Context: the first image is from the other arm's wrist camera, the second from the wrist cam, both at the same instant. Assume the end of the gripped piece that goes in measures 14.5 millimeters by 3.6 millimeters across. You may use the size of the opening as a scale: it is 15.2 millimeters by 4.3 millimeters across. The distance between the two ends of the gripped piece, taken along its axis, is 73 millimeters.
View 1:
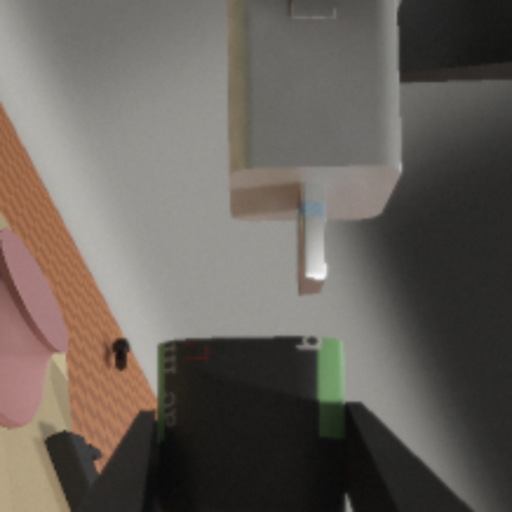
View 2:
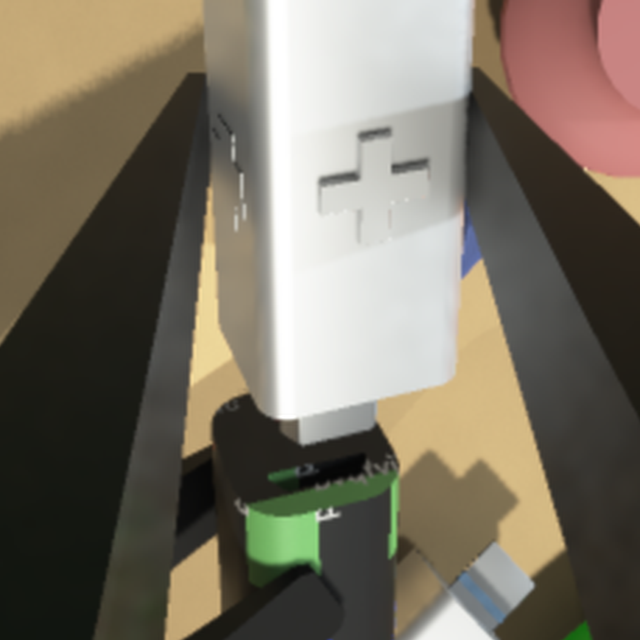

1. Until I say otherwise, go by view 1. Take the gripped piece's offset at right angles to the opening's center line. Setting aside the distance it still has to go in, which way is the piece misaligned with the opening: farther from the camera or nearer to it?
Farther

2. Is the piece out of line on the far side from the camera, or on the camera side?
On the far side from the camera, 1 mm.

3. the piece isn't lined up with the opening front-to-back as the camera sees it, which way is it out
back, away from the camera

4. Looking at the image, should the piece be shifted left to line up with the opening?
Yes

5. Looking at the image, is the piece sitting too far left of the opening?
No
